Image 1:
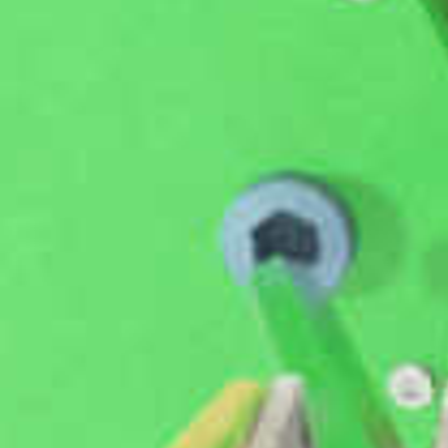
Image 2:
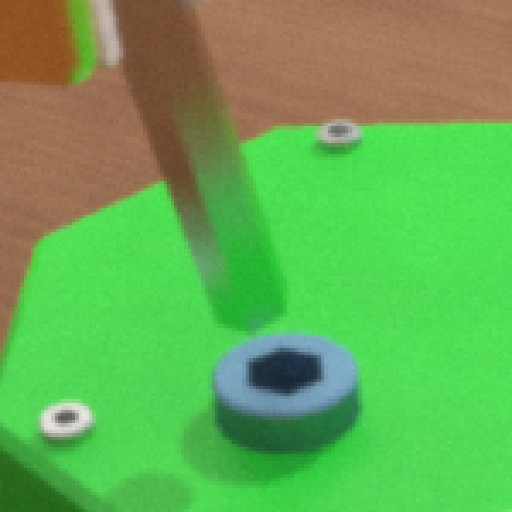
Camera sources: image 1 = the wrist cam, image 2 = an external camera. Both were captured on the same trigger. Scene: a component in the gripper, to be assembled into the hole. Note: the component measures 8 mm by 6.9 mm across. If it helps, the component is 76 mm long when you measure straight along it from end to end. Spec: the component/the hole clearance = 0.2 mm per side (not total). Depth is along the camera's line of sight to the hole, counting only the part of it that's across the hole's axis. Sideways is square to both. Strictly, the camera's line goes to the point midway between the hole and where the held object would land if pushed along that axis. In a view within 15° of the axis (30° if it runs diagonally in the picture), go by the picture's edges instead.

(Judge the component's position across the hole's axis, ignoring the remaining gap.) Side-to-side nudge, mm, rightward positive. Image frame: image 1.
-1.9 mm
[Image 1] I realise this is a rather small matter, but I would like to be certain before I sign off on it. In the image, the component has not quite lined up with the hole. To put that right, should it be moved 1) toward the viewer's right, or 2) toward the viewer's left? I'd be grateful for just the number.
2
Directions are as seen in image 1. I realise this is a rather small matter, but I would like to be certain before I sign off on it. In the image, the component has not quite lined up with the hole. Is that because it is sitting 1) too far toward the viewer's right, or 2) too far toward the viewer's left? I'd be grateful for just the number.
1
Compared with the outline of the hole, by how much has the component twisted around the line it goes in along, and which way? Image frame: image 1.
Clockwise, 6°.
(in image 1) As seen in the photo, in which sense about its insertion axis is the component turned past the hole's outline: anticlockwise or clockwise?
clockwise
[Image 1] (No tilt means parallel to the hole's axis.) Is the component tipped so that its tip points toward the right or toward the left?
Its tip points toward the left.
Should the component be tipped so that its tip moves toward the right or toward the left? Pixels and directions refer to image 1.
Its tip should move toward the right.
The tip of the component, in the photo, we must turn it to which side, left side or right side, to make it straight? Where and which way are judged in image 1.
right
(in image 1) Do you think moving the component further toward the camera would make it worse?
No
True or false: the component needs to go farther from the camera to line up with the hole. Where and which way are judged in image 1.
False
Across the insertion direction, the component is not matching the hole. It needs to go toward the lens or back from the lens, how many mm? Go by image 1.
Toward the lens, 2.0 mm.
